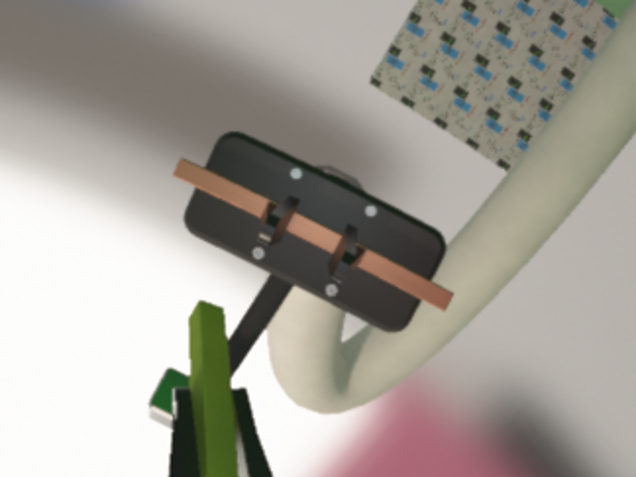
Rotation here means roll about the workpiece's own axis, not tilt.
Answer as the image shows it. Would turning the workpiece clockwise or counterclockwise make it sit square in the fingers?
Counterclockwise

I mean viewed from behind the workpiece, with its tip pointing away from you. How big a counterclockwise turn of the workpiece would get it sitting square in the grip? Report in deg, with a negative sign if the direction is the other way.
+23.1

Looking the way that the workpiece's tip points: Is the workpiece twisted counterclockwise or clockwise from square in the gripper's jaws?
Clockwise

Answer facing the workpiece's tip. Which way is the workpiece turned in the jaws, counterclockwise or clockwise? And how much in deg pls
Counterclockwise, 23.1 deg
